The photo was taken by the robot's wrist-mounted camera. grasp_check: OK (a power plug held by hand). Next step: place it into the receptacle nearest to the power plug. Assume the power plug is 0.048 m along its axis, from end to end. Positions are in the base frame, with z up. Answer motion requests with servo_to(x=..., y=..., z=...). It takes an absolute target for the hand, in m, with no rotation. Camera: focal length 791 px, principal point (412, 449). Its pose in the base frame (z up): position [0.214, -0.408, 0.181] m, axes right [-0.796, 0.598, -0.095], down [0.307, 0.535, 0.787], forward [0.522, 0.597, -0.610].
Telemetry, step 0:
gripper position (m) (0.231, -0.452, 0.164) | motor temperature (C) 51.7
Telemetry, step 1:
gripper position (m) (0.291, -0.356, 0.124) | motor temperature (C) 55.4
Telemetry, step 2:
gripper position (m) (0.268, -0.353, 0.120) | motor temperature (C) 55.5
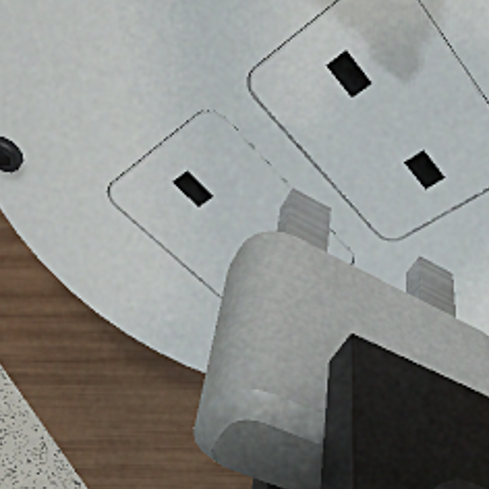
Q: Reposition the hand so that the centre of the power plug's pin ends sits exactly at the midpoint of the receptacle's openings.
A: servo_to(x=0.269, y=-0.353, z=0.086)
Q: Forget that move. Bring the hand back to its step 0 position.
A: servo_to(x=0.231, y=-0.452, z=0.164)
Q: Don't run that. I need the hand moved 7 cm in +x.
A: servo_to(x=0.338, y=-0.353, z=0.120)
